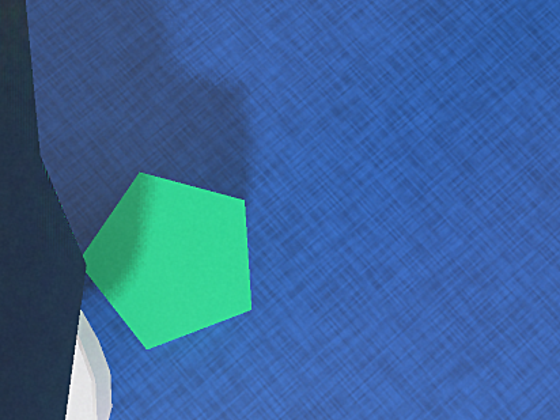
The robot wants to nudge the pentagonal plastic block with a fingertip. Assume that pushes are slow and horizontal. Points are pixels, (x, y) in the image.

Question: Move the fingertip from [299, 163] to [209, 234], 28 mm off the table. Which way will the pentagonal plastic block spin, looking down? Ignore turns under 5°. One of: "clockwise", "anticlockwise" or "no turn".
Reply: no turn
